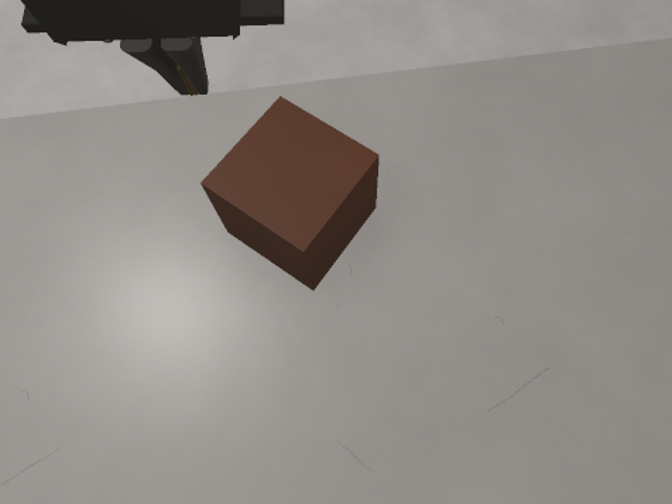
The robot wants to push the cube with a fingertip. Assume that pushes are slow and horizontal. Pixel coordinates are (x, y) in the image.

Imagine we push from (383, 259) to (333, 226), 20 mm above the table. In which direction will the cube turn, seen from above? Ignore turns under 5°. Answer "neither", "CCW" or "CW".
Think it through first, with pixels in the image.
In the image, it goes mostly left.
The center of mass is at (297, 196). Projected to the push's height, it's at (299, 204).
The push's line passes through the center of mass.
Pushing left, through the center of mass, slides it with almost no turn.
Answer: neither
